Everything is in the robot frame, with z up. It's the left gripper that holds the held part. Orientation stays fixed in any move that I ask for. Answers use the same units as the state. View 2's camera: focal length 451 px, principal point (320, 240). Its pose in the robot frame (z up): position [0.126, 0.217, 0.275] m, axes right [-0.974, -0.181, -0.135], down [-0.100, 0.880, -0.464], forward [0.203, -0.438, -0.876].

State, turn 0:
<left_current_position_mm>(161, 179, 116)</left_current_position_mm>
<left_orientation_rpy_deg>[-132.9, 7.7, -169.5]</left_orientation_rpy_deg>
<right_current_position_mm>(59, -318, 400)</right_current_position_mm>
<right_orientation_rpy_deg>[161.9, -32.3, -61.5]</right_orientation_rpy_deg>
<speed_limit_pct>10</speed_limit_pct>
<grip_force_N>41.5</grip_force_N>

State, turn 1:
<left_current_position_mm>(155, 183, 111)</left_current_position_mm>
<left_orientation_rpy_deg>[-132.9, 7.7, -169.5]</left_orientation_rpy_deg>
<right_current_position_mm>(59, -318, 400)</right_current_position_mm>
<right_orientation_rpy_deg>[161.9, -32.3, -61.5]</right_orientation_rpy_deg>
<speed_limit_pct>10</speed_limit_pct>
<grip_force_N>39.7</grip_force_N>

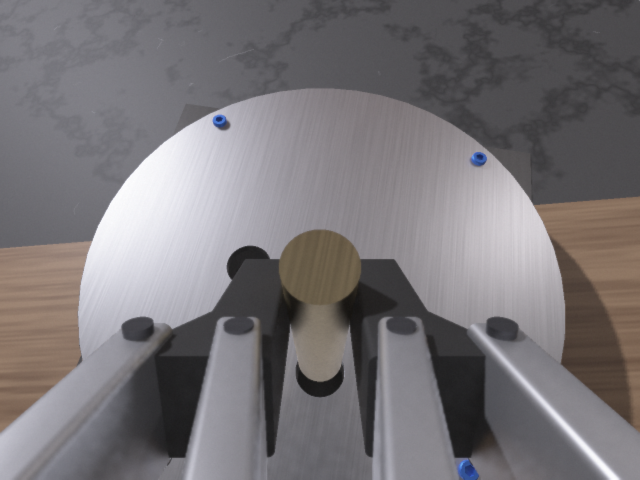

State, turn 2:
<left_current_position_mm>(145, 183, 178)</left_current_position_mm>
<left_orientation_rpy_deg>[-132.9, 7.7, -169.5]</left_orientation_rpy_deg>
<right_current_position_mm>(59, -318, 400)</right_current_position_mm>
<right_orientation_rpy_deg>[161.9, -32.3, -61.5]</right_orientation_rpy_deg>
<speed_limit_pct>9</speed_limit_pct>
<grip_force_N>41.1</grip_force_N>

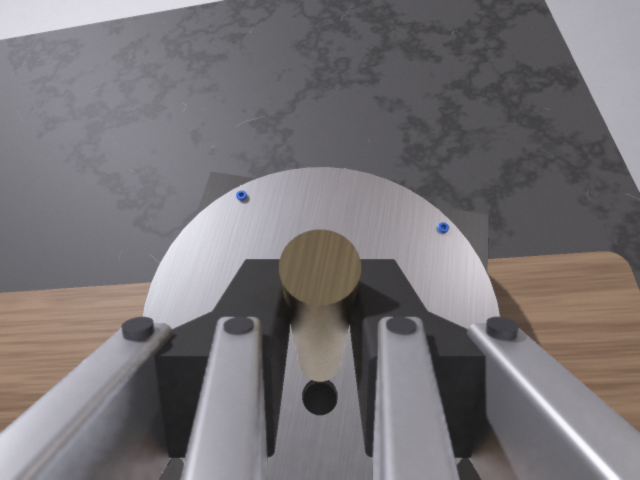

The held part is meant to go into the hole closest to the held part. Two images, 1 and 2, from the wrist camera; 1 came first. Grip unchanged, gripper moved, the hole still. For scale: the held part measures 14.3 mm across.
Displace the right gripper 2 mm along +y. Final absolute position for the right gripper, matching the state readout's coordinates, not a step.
(59, -316, 400)
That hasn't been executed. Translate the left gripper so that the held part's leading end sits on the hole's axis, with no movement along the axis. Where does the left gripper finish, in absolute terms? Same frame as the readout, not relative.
(145, 183, 178)
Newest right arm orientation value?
[161.9, -32.3, -61.5]
